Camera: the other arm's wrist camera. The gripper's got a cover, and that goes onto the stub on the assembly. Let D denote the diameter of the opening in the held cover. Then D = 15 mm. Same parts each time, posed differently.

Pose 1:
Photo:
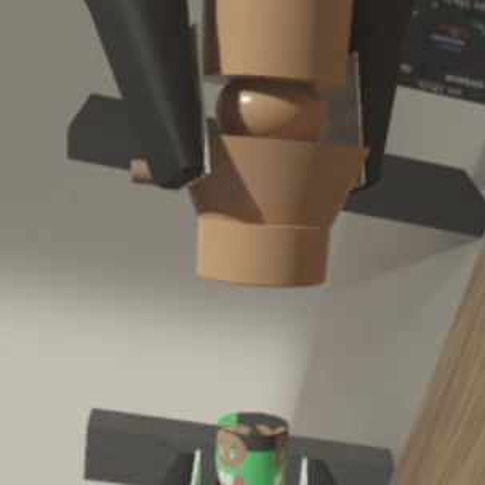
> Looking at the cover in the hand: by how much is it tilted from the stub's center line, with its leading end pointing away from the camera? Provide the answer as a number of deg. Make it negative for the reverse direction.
0
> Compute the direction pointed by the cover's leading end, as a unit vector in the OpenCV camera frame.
[-0.07, 0.94, 0.33]

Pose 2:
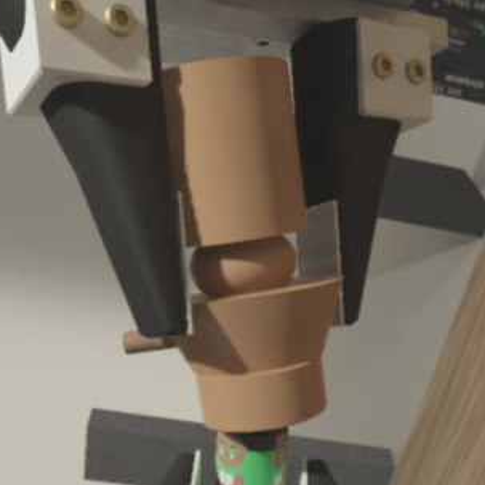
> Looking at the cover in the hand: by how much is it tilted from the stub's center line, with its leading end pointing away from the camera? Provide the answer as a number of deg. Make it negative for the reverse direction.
-2
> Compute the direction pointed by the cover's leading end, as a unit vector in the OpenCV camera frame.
[0.13, 0.95, 0.29]

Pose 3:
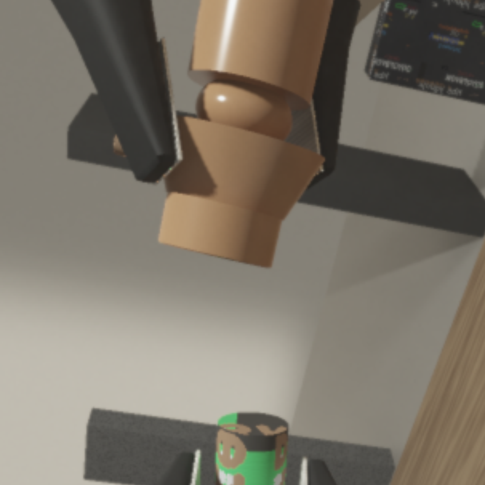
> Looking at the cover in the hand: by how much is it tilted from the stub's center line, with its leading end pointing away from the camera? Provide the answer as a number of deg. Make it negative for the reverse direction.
-6
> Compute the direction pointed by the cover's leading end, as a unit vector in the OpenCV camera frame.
[-0.23, 0.95, 0.22]

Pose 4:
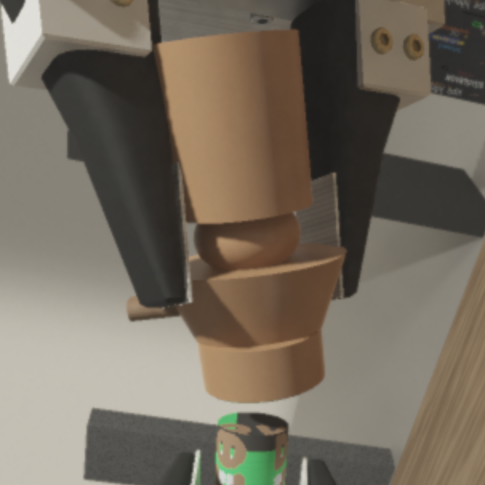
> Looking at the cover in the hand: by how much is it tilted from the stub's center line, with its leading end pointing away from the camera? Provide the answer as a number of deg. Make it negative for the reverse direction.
6
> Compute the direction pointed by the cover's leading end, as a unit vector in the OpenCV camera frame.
[0.10, 0.90, 0.42]

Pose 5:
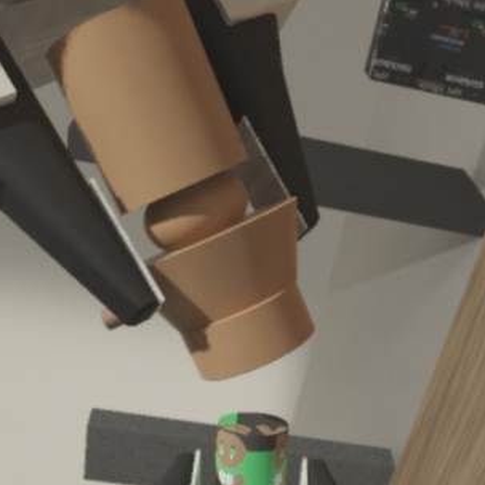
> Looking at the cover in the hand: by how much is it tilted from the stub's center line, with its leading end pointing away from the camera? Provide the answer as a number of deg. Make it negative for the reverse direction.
1
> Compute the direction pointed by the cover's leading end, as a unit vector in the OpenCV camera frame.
[0.38, 0.86, 0.33]

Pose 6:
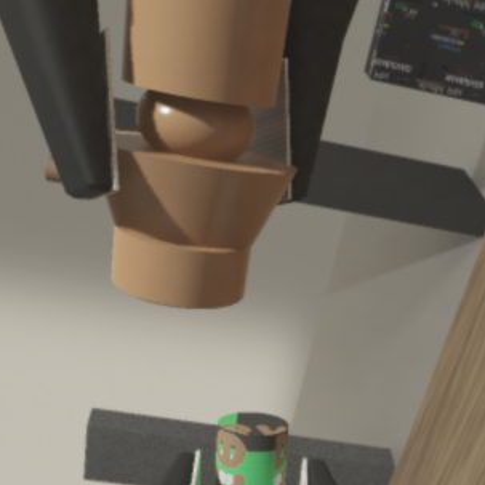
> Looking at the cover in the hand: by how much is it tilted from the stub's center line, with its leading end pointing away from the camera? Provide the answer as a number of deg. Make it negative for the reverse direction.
9
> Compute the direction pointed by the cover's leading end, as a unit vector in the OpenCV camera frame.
[-0.17, 0.87, 0.45]

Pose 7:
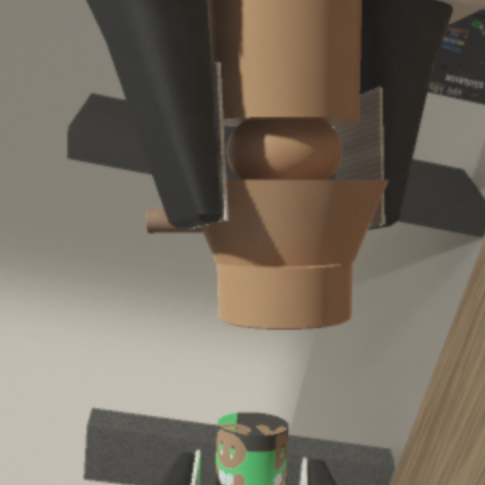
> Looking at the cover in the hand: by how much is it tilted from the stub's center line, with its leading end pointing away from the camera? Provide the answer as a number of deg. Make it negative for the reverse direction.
-1
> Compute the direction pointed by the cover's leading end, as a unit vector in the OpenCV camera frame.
[0.00, 0.95, 0.31]

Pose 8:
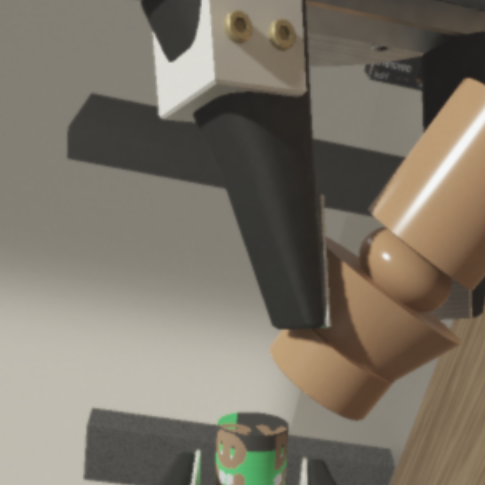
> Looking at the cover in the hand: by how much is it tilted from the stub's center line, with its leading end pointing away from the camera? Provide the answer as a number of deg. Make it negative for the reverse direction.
4
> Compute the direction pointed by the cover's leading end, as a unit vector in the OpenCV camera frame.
[-0.58, 0.74, 0.33]
